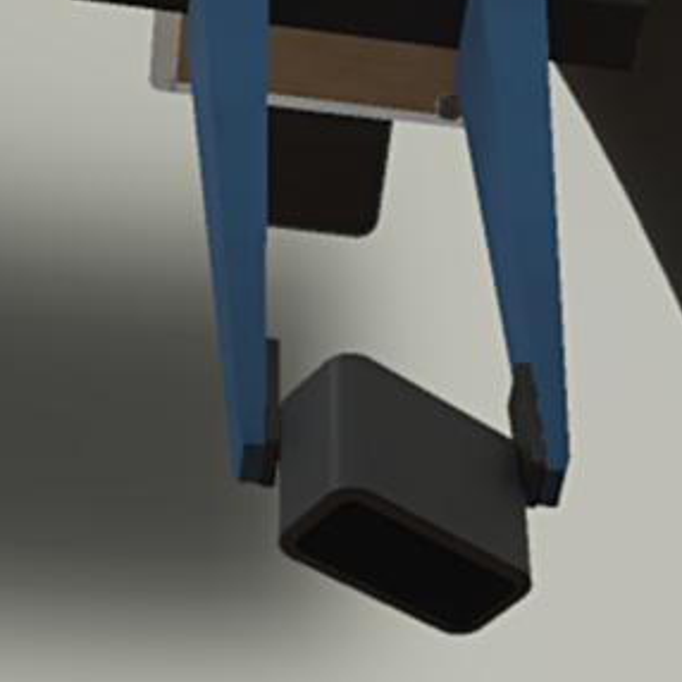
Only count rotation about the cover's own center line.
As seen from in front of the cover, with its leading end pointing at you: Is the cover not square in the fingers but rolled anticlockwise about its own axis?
No
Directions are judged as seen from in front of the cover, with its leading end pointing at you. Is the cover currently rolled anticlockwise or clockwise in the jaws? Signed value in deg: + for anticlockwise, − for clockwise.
-31
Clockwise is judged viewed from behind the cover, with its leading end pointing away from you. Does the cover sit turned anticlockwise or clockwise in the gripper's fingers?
Anticlockwise
